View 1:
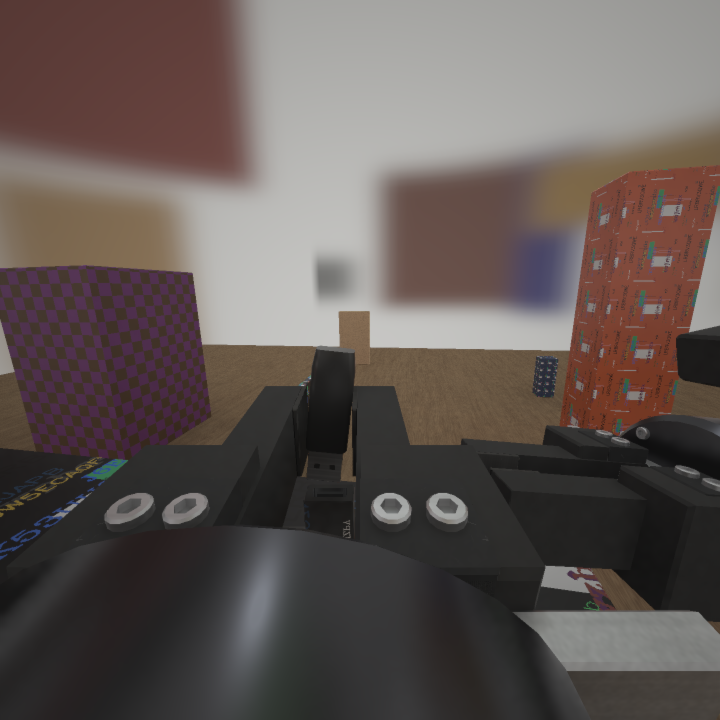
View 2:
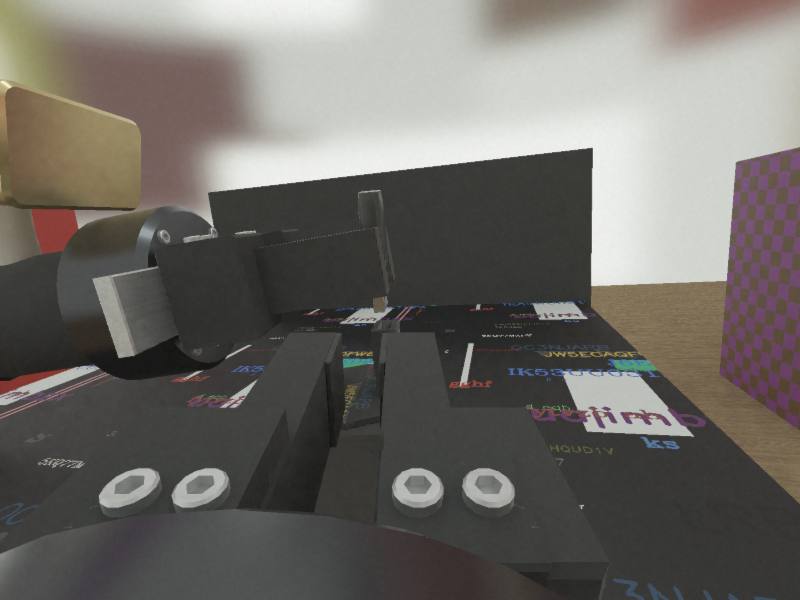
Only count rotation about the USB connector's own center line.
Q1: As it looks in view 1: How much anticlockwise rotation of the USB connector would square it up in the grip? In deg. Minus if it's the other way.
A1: 0.0
